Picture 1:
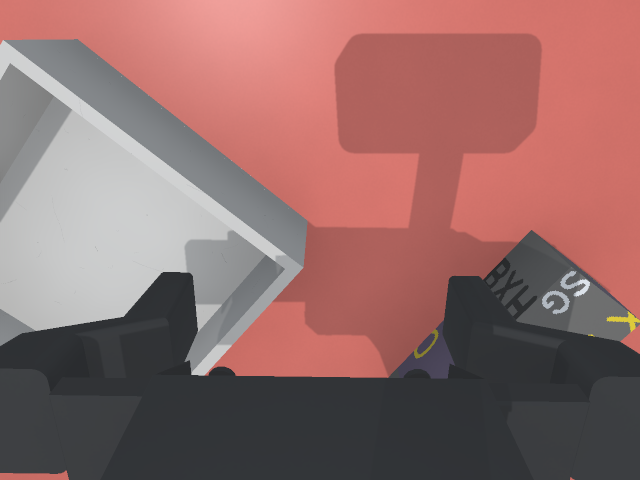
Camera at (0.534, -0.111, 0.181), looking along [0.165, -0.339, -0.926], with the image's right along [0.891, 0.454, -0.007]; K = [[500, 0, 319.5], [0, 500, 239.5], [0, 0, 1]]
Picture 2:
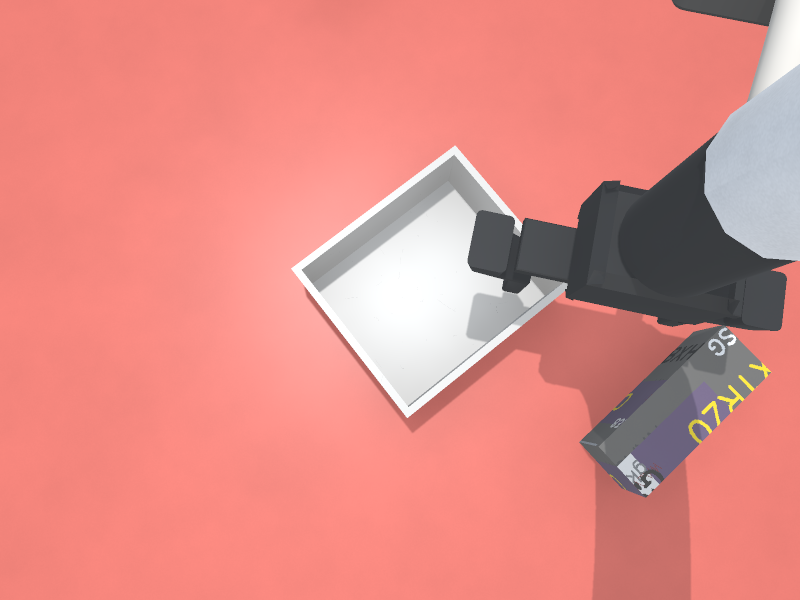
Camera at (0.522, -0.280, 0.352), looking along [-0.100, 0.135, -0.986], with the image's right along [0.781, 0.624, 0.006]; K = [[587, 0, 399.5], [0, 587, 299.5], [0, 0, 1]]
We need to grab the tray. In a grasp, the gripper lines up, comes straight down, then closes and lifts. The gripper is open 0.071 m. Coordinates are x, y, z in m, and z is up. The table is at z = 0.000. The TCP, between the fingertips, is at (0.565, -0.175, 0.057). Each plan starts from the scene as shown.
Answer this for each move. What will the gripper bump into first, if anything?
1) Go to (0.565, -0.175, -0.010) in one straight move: The tray
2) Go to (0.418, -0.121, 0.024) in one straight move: The tray
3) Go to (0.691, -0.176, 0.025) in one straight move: The box
